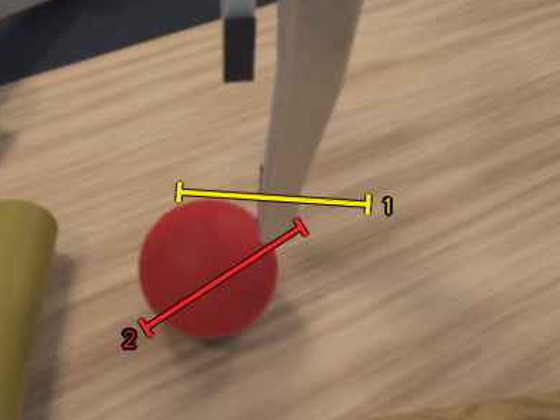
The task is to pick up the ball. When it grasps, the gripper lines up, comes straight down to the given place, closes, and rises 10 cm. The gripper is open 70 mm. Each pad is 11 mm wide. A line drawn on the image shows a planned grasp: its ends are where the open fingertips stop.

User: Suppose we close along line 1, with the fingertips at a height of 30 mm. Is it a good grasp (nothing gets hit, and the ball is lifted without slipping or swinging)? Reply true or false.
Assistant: false
